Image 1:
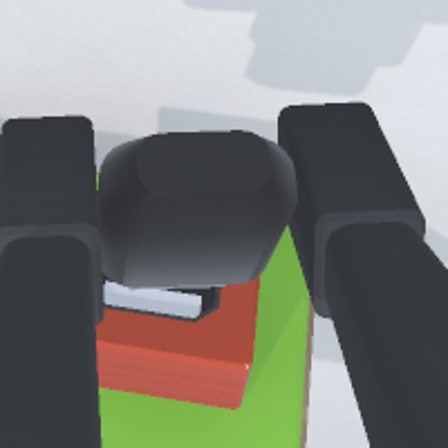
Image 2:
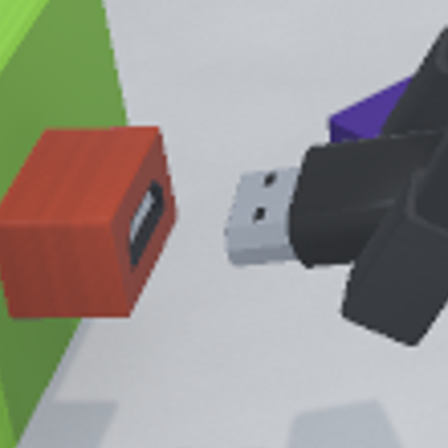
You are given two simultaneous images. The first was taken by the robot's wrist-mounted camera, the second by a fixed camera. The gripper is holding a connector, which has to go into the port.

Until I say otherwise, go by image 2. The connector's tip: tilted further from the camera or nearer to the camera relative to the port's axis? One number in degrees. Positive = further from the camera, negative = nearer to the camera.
6
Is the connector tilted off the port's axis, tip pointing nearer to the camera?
no
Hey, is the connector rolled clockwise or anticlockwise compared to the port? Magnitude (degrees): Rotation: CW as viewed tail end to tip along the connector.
11 degrees anticlockwise
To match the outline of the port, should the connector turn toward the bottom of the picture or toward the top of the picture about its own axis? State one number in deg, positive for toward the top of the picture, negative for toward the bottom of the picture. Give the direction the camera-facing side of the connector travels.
11
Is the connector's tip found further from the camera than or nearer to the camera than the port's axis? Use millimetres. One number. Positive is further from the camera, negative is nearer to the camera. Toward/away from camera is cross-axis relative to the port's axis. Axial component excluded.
-3.1
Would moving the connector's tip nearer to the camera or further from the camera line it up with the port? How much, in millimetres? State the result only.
3.1 mm further
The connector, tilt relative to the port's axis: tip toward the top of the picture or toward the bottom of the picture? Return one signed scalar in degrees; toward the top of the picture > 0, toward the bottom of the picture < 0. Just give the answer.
-5
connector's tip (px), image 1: (175, 267)
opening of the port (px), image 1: (152, 291)
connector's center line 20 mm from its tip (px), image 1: (190, 212)
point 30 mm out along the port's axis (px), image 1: (160, 176)
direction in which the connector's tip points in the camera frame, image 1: [0.06, 0.44, 0.90]
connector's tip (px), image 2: (238, 214)
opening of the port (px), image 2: (145, 220)
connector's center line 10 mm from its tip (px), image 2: (314, 205)
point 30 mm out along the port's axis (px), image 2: (378, 216)
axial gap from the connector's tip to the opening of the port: 13.1 mm
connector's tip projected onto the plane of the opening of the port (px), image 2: (137, 215)
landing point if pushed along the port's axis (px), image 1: (171, 312)
